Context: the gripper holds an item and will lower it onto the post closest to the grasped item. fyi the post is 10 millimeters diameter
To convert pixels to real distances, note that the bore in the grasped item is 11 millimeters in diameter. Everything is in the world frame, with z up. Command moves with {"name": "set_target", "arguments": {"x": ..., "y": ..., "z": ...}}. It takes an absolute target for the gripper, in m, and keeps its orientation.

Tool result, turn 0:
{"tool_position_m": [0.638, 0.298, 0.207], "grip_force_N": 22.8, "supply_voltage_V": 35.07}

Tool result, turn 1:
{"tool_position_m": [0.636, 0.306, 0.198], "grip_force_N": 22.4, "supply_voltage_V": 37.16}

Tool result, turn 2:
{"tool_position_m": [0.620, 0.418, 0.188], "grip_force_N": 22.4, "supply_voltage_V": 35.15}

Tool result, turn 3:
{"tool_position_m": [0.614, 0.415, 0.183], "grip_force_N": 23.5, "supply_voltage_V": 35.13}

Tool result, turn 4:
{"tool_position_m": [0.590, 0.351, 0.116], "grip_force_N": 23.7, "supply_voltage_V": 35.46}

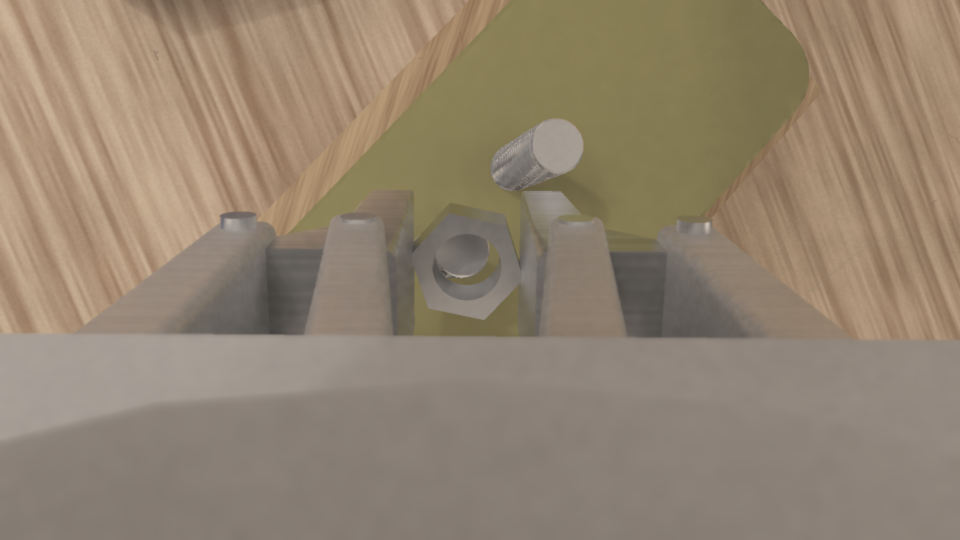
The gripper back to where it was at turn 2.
{"name": "set_target", "arguments": {"x": 0.620, "y": 0.418, "z": 0.188}}

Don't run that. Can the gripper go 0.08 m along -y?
{"name": "set_target", "arguments": {"x": 0.590, "y": 0.271, "z": 0.116}}
